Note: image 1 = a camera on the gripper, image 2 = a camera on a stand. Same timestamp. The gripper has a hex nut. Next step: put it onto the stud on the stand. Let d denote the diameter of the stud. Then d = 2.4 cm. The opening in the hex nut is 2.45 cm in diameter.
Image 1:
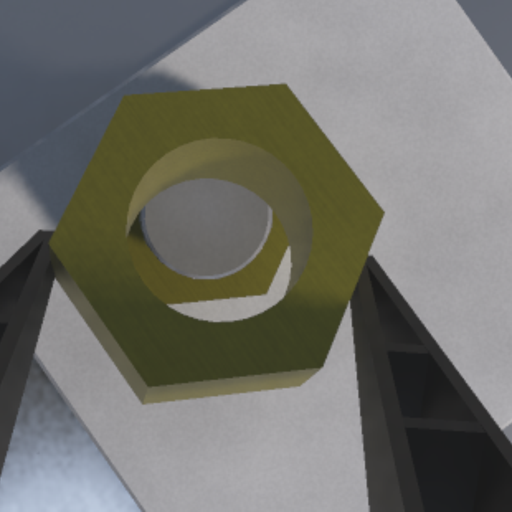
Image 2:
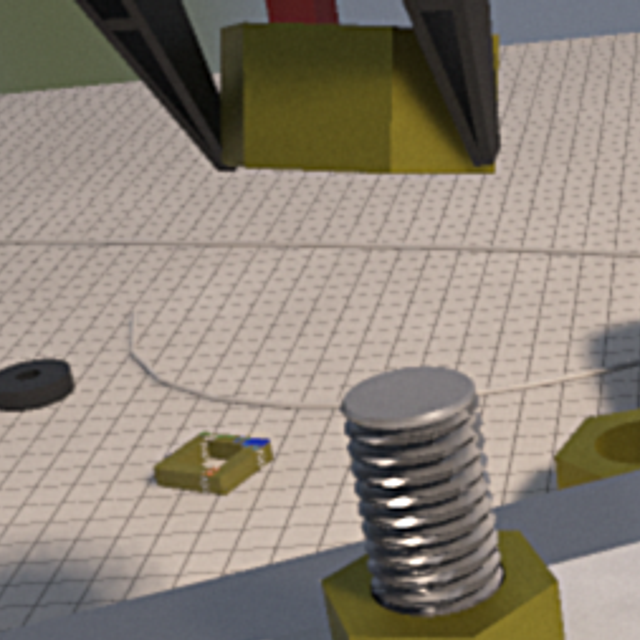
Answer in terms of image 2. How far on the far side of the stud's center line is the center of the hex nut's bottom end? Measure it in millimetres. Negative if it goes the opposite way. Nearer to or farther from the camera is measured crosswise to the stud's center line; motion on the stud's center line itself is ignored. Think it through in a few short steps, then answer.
Leading end at [356, 169], stud at [407, 391]
Gap along the axis ≈ 39.7 mm
Pushed straight on, it lands at [394, 403]
Its miss has a component of 10.0 px toward the camera
Scale that way ≈ 2.32 px/mm
Offset = 10.0 / 2.32 = 4.3 mm
So: -4.3
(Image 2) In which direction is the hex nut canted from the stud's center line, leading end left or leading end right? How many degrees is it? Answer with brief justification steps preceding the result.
Leading end at [356, 169]
20 mm back along its center line: [357, 33]
If it were straight, that would be at [335, 37]
The difference has a component of 22.6 px right
At about 6.64 px/mm, that's 22.6 / 6.64 = 3.4 mm
Its tail end leans asin(3.4 / 20) = 10° that way, so its leading end points left
So: Left, 10°
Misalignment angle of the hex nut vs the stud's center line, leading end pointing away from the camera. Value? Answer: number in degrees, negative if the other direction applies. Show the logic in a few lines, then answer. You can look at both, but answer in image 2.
If it were straight, the hex nut would be seen about 75° from end-on
It's seen about 88° from end-on
Its tail end leans 88 - 75 = 13° away from the camera, so its leading end points toward the camera
So: -13
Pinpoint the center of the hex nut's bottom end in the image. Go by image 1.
[207, 260]
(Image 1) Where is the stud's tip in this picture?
[207, 213]
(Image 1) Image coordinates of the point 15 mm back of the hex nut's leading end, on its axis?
[217, 236]
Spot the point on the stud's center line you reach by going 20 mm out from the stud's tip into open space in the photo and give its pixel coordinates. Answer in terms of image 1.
[209, 219]
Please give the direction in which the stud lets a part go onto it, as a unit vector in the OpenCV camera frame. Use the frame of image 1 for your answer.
[-0.09, 0.09, 0.99]
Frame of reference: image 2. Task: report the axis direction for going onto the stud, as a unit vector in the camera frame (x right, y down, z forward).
[0.11, 0.86, 0.50]
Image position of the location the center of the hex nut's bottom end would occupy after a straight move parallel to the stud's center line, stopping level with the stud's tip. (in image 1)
[203, 241]
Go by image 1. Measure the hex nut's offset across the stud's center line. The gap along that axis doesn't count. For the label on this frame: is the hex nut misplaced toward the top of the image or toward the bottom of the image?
Bottom
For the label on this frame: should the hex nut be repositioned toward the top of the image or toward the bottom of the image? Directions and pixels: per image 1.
Top
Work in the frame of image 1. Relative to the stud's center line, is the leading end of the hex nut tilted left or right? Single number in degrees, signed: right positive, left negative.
-4
